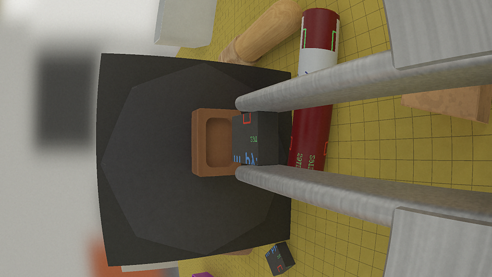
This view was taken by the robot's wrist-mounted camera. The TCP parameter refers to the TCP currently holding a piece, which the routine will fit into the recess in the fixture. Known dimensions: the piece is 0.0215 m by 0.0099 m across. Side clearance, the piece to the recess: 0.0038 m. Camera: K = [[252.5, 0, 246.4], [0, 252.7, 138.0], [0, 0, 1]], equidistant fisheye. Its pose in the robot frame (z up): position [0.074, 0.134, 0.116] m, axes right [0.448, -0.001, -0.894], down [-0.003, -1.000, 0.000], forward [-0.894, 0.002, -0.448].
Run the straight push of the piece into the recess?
Yes. It's lined up and straight, so guide it straight in.
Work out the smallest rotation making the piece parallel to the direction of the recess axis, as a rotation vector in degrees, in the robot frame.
[0, 0, 0]
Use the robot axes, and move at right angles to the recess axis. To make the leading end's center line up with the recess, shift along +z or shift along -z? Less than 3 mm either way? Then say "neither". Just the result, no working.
neither
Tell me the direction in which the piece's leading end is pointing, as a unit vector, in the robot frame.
[-1.00, -0.01, 0.01]
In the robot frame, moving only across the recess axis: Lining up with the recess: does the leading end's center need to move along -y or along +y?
-y
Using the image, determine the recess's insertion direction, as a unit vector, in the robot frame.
[-1.00, 0.00, 0.00]
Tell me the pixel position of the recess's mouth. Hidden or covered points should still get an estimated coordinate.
(220, 142)
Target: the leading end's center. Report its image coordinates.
(241, 138)
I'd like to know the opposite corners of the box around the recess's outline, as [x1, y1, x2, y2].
[205, 117, 233, 167]
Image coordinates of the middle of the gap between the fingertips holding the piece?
(258, 138)
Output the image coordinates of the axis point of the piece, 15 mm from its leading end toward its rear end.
(256, 138)
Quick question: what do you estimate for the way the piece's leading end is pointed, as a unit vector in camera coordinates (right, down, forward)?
[-0.45, 0.01, 0.89]
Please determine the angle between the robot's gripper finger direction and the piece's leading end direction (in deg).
0.8
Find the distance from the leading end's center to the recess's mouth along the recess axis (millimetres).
28.2
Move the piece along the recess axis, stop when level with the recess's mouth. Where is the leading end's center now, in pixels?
(220, 138)
